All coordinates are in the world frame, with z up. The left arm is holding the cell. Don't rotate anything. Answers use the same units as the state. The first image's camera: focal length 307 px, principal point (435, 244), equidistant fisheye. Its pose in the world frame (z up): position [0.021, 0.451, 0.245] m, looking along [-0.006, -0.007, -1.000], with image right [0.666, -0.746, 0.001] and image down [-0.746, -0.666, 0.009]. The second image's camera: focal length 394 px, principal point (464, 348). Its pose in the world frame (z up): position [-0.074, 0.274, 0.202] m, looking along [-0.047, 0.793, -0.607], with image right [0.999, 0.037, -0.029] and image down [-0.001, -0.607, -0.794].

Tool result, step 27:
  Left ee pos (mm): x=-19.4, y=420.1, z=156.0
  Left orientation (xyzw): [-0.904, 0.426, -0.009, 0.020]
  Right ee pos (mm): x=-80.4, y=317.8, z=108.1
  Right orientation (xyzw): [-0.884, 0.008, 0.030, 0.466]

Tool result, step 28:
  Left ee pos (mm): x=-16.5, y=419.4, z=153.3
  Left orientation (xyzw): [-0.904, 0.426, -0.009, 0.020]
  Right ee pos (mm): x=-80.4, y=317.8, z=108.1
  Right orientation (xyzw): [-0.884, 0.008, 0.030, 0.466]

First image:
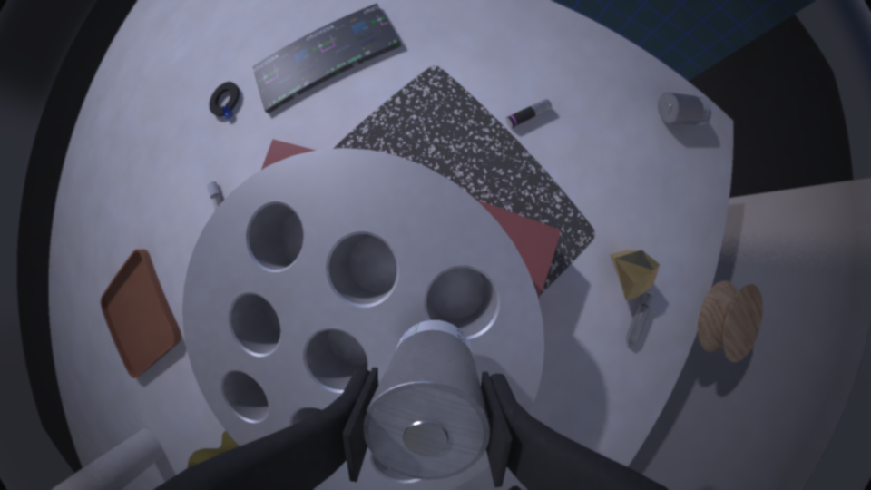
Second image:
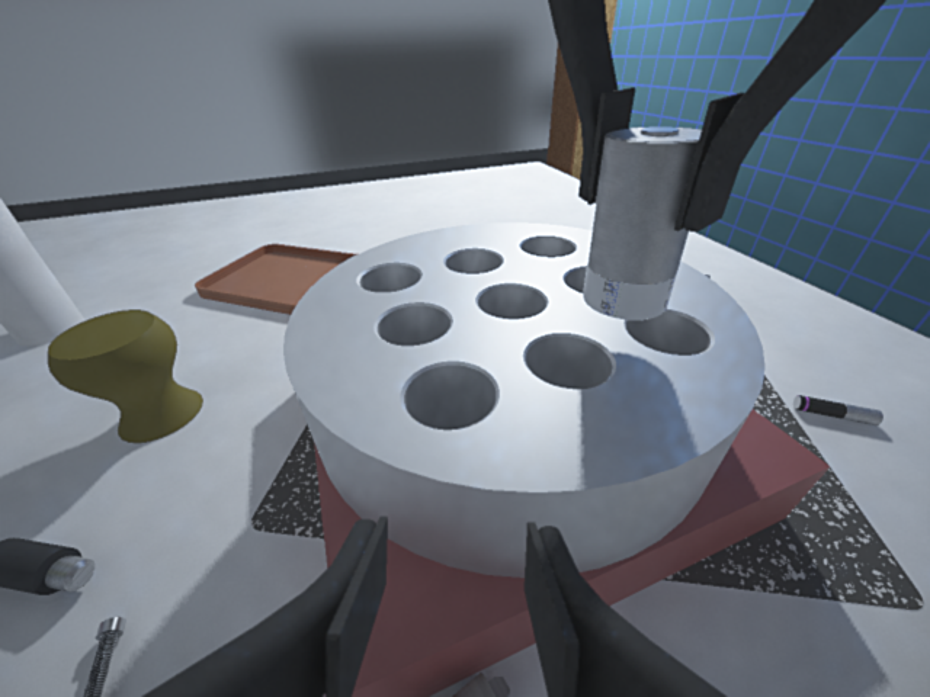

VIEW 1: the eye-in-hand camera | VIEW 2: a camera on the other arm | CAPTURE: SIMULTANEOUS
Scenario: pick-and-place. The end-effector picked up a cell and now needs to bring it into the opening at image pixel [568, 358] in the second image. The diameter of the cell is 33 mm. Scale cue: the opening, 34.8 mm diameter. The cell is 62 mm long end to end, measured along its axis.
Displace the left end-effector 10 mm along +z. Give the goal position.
x=-16.5, y=419.4, z=163.3
